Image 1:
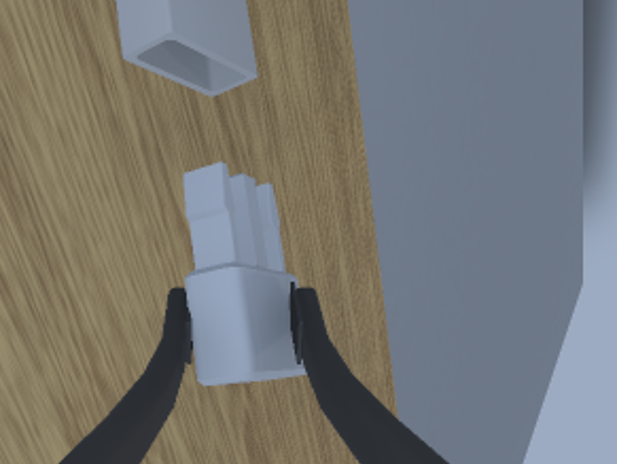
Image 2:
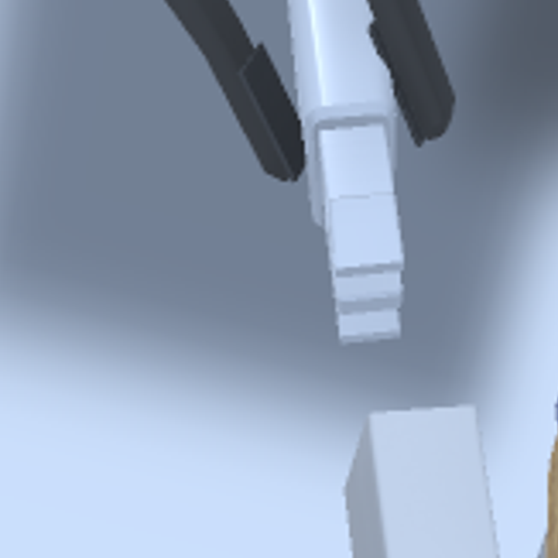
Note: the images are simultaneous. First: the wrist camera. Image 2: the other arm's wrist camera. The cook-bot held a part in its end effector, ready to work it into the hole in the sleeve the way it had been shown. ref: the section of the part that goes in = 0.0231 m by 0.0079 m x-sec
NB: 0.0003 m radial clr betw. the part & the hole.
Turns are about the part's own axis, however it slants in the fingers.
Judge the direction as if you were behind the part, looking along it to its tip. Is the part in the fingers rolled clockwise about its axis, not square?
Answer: no
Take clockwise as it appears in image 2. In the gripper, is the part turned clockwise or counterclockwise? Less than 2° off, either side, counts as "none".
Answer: clockwise
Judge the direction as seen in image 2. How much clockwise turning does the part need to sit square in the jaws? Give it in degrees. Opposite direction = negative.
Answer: -29
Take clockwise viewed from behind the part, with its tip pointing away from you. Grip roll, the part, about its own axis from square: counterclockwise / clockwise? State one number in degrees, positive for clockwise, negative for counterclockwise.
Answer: -29
